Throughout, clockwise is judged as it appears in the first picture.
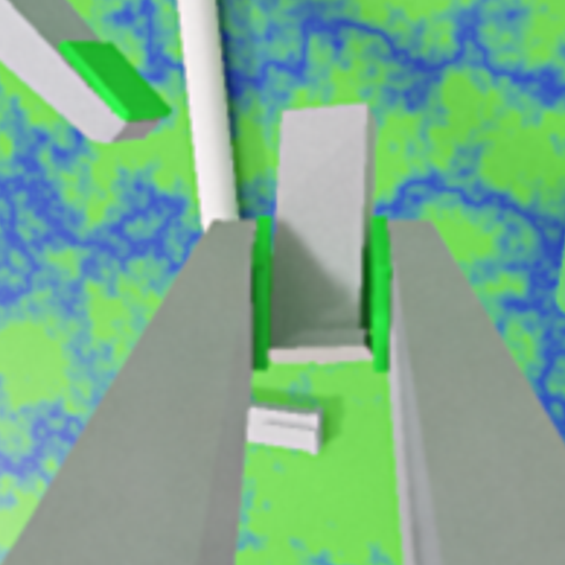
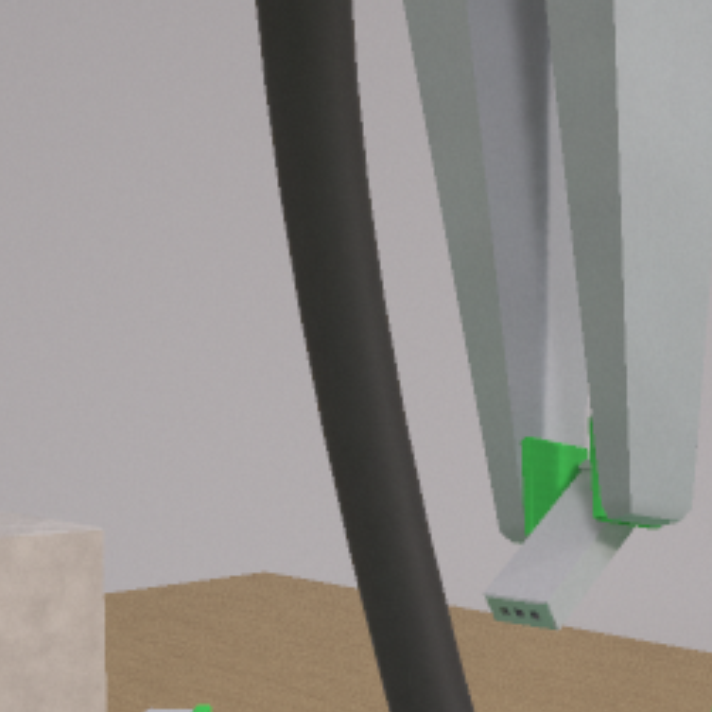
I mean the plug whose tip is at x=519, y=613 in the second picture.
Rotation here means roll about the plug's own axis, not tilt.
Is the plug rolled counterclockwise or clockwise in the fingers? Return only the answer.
counterclockwise

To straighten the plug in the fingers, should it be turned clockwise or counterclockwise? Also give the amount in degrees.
clockwise, 17°
